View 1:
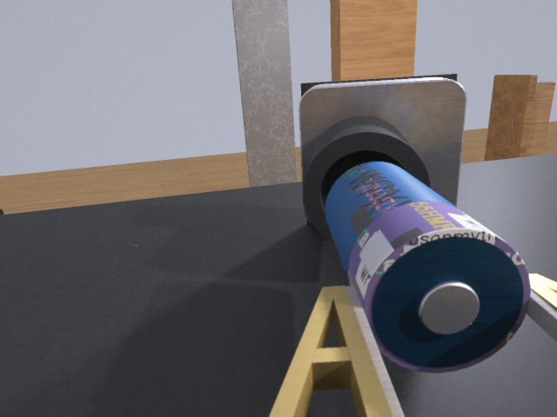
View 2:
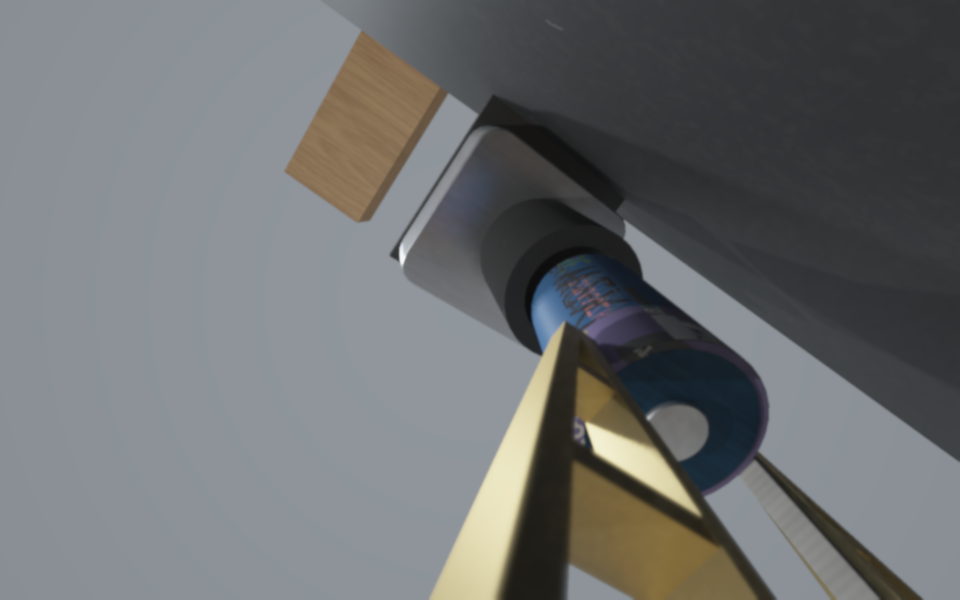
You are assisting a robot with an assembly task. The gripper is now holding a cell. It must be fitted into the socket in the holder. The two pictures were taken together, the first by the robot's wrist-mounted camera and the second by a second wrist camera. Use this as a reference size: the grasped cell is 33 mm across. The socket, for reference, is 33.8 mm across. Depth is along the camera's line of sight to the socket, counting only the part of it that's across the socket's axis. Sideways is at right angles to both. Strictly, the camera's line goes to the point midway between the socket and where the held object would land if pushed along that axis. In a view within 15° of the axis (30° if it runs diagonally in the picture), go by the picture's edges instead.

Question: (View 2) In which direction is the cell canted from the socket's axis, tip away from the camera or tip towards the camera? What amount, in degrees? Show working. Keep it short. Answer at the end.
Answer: If it were straight, the cell would be seen about 33° from end-on
It's seen about 24° from end-on
Its back end leans 33 - 24 = 9° towards the camera, so its tip points away from the camera
Final answer: 9° away
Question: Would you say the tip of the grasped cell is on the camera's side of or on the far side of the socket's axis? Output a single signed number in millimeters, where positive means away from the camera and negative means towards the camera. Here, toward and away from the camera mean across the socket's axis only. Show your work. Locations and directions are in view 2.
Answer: View 2: tip at (587, 308), socket at (575, 296)
View 1: tip at (372, 208), socket at (364, 194)
Let g be the gap along the axis, d the offset away from view 2's camera, and s the offset to the right in view 2
s ≈ 0.2 mm
In view 2 it looks 5.0 mm out along the axis: 0.51 g + 0.86 d = 5.0
In view 1 it looks 1.9 mm across the axis (right is positive): -0.94 d - 0.34 s = 1.9
Solving: g = 13.3 mm, d = -2.1 mm
Final answer: -2.1
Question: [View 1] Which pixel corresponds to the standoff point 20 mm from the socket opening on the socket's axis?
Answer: (367, 213)
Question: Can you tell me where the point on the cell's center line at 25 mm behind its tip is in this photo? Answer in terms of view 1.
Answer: (393, 236)
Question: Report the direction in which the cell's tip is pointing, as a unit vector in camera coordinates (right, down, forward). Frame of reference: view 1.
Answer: [-0.01, -0.32, 0.95]
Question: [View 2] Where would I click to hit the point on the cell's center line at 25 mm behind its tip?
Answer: (611, 343)
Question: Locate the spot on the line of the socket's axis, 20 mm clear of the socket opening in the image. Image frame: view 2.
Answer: (600, 323)
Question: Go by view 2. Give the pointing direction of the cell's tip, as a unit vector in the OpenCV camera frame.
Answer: [-0.01, -0.32, 0.95]
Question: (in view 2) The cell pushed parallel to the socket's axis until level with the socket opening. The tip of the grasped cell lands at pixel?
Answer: (571, 292)
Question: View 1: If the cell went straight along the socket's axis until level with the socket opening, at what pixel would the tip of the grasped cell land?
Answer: (370, 196)
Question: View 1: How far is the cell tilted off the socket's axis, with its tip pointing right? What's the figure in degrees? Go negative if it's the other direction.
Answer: -10
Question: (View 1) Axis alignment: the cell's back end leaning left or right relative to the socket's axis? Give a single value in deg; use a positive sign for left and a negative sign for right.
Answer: -10
